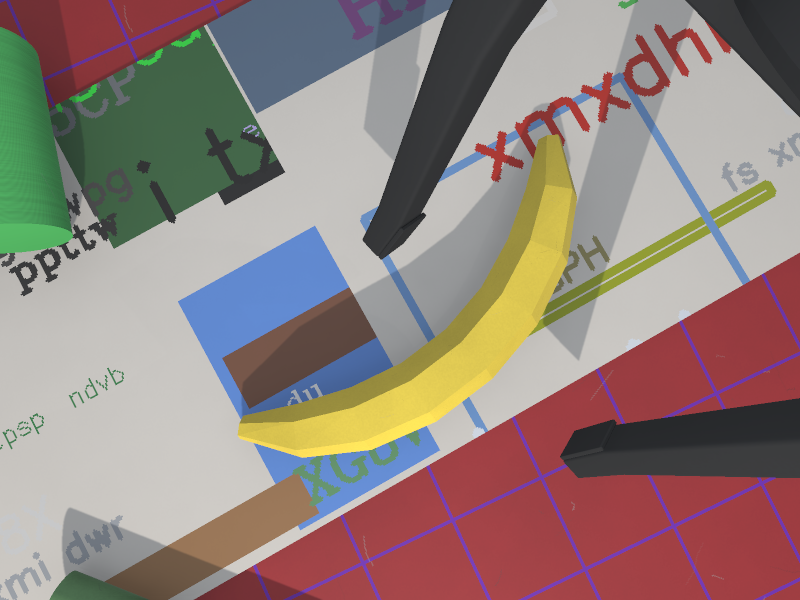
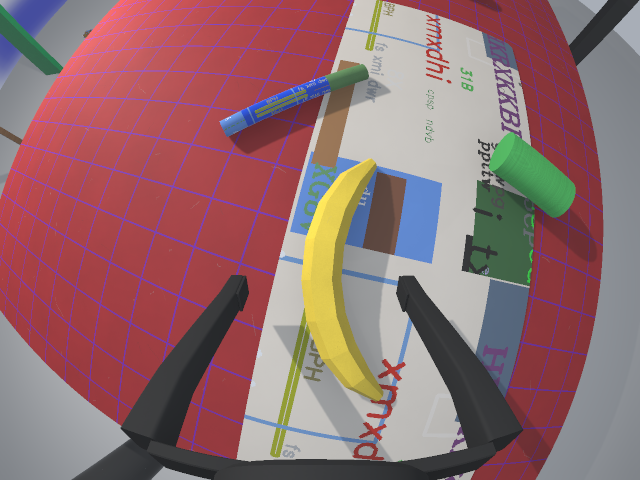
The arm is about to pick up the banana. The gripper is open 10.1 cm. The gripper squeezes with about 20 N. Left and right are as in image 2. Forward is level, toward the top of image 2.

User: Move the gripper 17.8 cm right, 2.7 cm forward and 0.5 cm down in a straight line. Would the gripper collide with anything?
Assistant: Yes.
